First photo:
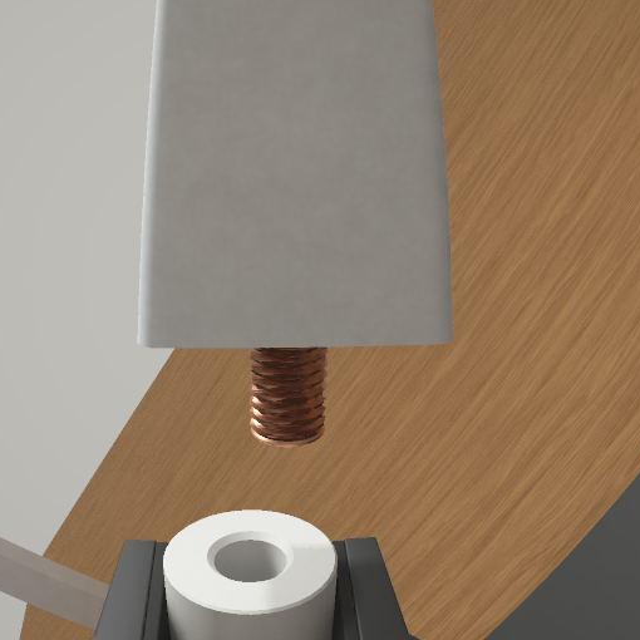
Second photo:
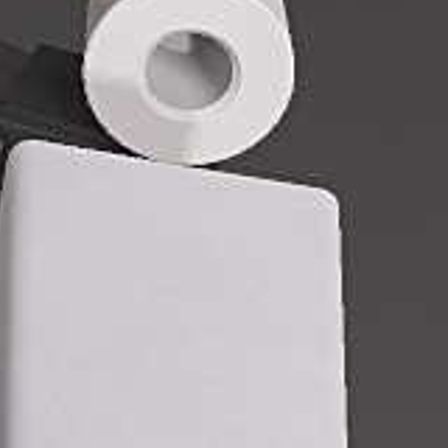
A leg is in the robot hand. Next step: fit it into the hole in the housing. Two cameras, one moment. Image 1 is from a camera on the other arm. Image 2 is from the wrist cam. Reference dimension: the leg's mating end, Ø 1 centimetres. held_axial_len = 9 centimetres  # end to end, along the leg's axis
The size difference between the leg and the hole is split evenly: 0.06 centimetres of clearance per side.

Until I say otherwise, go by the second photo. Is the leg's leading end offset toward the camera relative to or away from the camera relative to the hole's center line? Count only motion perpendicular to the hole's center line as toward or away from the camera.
Away
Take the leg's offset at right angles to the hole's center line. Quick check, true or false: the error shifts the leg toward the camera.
False
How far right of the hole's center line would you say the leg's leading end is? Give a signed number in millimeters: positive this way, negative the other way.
-5.3
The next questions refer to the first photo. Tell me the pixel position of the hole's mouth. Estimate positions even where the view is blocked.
[250, 555]
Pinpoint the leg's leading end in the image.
[287, 431]
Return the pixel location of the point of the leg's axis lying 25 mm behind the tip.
[289, 242]
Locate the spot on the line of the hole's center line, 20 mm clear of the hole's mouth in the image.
[249, 441]
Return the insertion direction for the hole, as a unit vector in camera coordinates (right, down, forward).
[0.01, 0.97, 0.23]
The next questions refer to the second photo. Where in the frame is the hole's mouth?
[188, 76]
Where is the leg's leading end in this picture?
[146, 206]
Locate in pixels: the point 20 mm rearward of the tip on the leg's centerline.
[147, 314]
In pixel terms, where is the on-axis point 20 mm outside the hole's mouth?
[193, 158]
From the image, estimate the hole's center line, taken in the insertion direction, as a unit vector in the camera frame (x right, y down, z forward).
[-0.03, -0.40, 0.92]
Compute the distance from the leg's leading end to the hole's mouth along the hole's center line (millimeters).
23.7
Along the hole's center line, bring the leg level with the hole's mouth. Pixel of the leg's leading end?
[147, 104]
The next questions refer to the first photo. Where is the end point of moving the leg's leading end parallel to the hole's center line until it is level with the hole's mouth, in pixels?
[284, 572]
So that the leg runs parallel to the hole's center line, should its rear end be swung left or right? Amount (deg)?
0°
